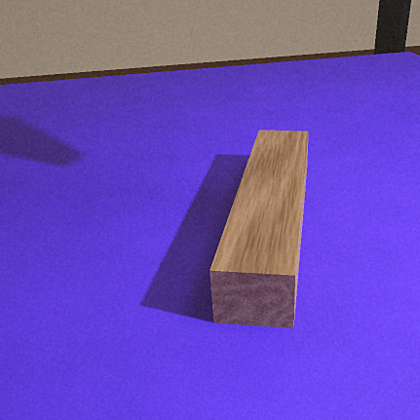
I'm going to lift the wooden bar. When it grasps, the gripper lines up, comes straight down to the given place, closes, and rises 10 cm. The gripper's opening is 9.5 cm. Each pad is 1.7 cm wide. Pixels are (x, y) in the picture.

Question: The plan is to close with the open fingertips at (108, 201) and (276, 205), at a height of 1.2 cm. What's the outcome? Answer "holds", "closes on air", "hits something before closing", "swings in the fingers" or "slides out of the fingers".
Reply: hits something before closing
